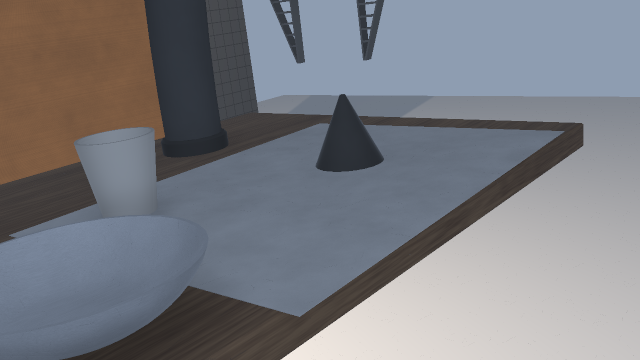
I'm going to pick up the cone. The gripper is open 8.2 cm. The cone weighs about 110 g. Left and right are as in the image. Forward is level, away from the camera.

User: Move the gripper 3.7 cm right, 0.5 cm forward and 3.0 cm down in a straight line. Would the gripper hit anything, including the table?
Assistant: No
